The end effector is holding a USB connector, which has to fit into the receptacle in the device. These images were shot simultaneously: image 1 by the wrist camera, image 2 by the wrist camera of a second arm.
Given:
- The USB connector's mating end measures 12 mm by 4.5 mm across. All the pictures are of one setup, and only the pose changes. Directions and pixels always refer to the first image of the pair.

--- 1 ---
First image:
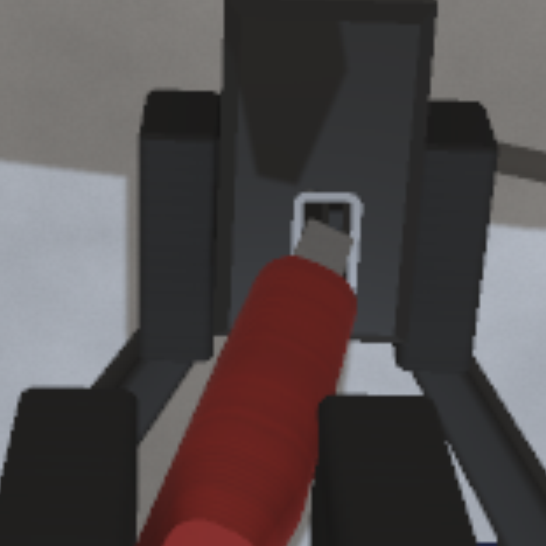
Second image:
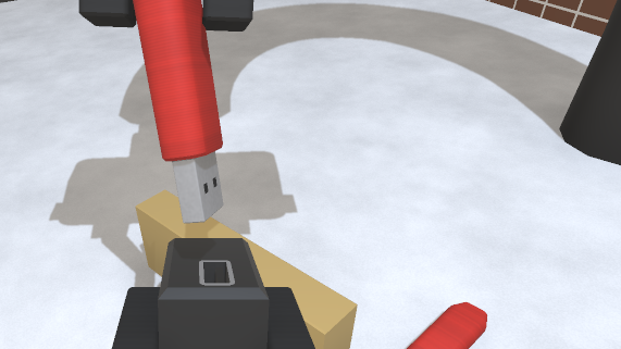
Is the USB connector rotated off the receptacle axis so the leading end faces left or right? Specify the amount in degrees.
9.5° right
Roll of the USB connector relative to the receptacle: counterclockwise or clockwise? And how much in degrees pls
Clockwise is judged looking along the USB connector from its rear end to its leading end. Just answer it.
20.8° clockwise
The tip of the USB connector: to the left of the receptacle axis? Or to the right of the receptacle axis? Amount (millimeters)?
2 mm left
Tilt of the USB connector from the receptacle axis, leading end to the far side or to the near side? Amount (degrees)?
1.5° to the far side

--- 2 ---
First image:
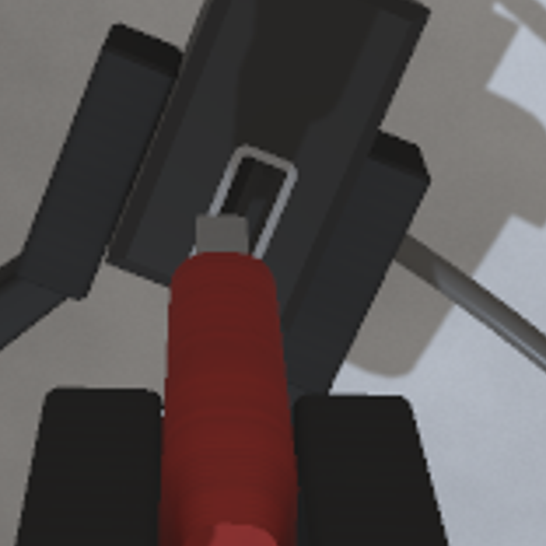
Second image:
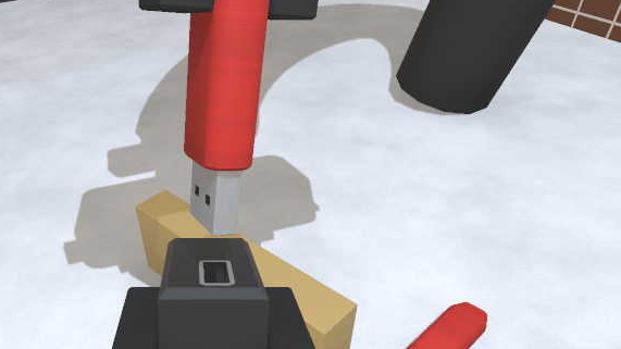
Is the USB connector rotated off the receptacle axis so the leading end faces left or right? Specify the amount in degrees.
0.2° left
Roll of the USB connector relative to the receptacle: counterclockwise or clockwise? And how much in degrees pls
20.7° counterclockwise
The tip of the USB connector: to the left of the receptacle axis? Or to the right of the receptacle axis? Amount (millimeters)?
2 mm left
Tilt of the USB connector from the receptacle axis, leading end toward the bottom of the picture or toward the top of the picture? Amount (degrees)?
8.0° up

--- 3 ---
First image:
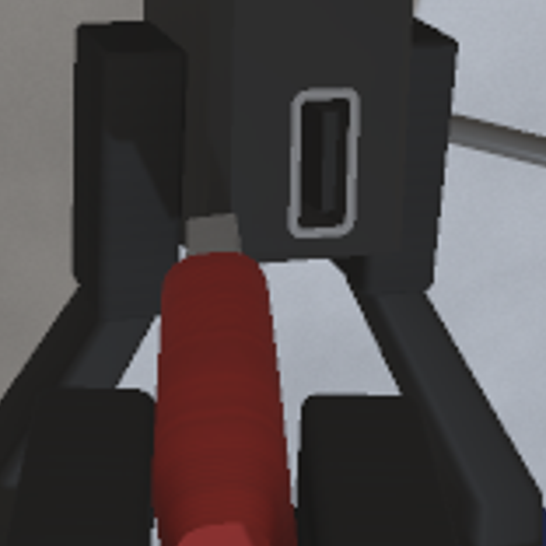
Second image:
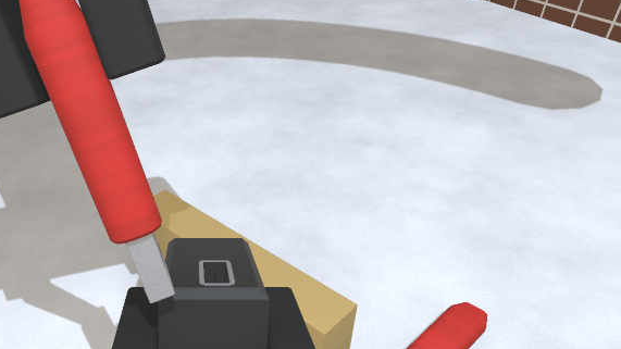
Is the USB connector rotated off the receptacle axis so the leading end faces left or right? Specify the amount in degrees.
18.0° right
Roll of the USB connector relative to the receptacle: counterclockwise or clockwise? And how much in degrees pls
9.3° counterclockwise
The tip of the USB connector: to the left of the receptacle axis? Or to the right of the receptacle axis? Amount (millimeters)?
11 mm left
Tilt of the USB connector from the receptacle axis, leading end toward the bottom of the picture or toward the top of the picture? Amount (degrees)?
5.7° up

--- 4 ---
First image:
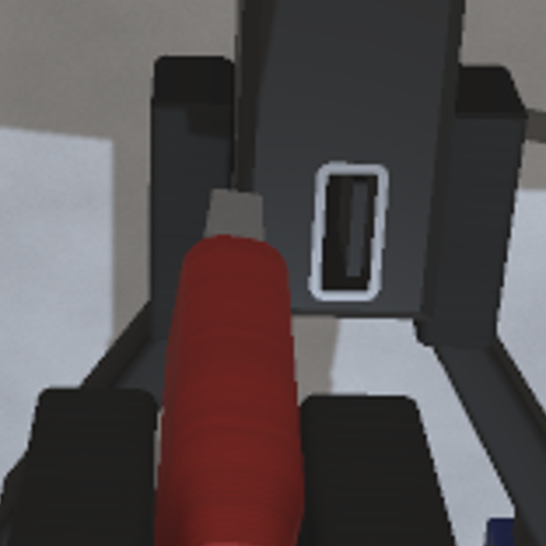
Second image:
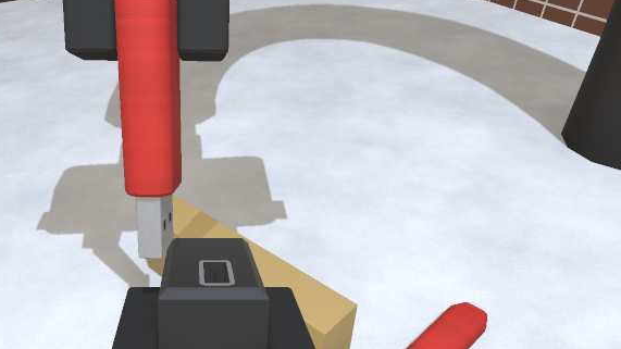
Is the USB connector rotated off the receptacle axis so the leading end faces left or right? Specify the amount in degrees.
0.9° right
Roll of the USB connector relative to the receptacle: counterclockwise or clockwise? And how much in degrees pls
7.8° clockwise
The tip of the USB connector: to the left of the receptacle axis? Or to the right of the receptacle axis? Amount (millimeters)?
11 mm left
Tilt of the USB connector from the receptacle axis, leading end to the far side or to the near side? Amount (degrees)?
2.5° to the near side
